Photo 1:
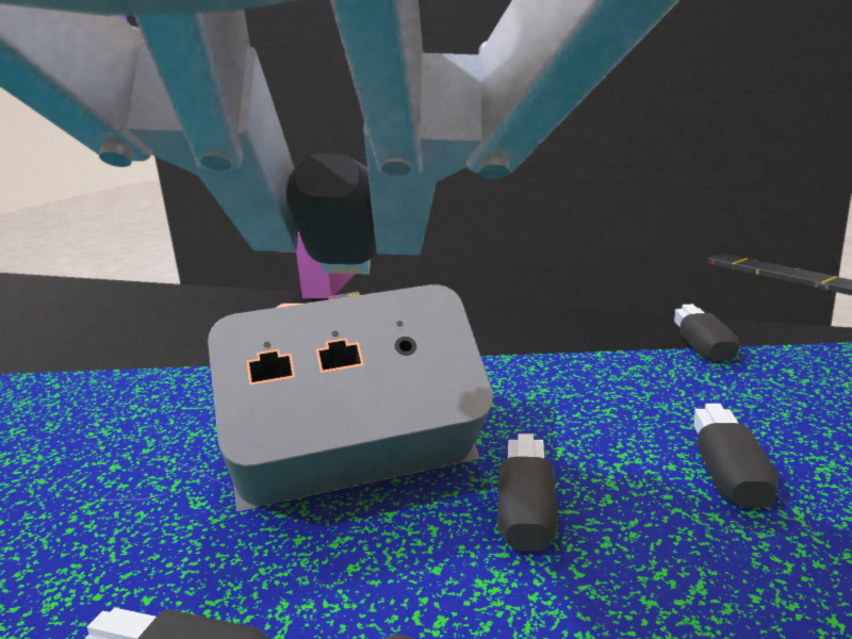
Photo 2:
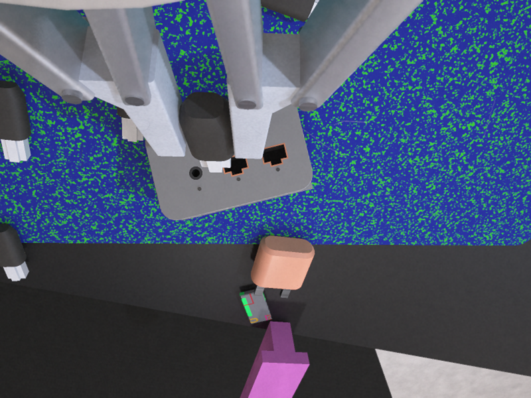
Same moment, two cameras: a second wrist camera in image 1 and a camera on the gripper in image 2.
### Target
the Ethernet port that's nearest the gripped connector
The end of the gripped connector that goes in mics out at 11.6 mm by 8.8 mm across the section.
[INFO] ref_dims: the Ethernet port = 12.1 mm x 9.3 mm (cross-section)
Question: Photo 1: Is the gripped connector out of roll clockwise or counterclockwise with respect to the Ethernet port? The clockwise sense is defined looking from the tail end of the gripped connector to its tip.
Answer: clockwise
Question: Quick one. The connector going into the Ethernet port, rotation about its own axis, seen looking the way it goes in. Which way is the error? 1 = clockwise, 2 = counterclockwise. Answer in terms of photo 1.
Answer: 1
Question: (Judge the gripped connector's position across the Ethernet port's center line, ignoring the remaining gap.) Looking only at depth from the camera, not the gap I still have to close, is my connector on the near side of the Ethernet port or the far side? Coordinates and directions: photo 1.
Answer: It's on the far side.
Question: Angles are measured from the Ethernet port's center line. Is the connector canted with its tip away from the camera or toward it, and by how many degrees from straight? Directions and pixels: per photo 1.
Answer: Tip away from the camera, 16°
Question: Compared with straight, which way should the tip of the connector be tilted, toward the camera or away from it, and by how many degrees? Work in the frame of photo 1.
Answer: Toward the camera, 16°
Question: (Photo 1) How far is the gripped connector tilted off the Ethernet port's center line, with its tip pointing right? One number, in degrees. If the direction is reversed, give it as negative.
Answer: 5
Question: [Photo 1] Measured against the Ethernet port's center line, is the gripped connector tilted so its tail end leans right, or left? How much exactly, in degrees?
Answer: left, 5 degrees
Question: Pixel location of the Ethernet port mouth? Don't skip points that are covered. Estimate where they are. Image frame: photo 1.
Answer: (339, 357)
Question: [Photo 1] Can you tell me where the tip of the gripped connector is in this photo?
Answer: (347, 261)
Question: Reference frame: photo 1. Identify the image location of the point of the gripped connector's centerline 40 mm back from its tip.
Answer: (330, 188)
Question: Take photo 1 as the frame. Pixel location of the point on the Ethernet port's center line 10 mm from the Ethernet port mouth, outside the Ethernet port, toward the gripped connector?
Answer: (340, 340)
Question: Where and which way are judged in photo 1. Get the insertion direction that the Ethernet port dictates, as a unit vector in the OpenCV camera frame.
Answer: [-0.12, 0.54, 0.83]
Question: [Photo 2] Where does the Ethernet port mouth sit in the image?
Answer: (234, 163)
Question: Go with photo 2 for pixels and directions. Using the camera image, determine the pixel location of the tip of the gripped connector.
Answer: (216, 159)
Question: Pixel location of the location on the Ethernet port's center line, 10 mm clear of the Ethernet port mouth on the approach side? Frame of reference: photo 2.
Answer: (232, 161)
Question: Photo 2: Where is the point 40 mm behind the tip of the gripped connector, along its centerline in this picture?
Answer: (206, 113)
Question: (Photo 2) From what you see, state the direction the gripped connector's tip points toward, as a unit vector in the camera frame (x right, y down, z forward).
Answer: [-0.04, 0.29, 0.96]
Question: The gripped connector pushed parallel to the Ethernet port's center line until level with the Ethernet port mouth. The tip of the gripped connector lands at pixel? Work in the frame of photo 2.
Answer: (232, 168)
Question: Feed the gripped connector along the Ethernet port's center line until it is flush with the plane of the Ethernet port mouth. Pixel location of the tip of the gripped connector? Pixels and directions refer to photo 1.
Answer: (344, 350)
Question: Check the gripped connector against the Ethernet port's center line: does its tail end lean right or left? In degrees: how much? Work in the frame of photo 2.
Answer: right, 5 degrees
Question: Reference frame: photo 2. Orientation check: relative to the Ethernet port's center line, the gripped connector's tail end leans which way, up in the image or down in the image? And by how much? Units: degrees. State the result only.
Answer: up, 16 degrees
